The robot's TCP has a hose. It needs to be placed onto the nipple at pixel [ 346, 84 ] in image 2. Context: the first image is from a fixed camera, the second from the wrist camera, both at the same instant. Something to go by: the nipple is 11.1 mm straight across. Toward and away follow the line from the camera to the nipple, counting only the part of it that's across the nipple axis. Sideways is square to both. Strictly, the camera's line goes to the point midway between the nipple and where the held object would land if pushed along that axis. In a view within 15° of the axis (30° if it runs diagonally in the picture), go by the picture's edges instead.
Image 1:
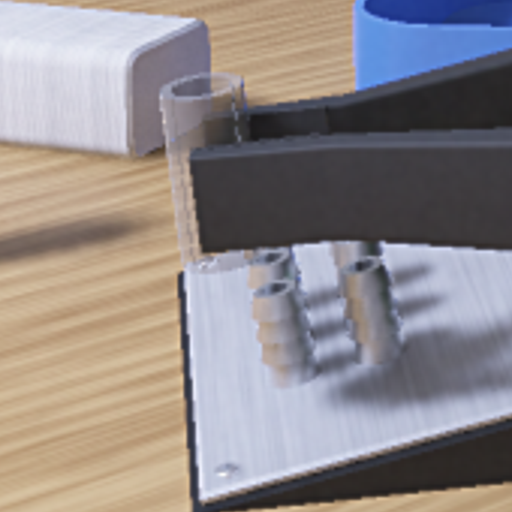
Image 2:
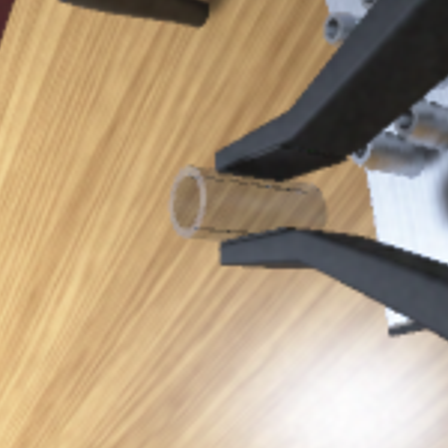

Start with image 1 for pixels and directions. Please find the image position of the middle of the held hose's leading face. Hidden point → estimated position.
[223, 257]
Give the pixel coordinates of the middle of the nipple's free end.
[269, 258]
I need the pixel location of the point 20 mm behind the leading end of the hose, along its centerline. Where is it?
[210, 156]
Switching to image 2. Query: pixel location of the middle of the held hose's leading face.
[306, 215]
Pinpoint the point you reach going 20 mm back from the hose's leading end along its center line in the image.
[239, 207]
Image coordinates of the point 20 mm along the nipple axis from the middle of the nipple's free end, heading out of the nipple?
[283, 70]
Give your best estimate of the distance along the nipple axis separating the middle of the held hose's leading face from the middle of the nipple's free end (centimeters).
1.5
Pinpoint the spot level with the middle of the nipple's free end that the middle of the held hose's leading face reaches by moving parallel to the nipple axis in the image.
[353, 221]
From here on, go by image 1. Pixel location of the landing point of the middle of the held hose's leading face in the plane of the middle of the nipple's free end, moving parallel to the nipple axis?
[239, 330]
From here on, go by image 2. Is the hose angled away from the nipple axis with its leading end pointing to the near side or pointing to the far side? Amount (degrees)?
5° to the far side
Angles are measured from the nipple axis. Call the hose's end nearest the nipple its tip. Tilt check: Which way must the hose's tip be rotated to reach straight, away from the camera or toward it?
The tip must be rotated 5° toward the camera.
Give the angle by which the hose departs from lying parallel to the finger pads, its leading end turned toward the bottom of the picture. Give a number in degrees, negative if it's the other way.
0
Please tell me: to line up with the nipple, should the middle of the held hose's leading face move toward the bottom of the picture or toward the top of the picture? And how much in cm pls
3.4 cm up
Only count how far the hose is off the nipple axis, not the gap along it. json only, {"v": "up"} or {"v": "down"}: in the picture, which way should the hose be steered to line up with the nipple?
{"v": "up"}
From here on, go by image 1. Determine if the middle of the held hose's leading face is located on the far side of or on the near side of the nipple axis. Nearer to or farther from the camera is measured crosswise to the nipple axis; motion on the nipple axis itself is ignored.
near side
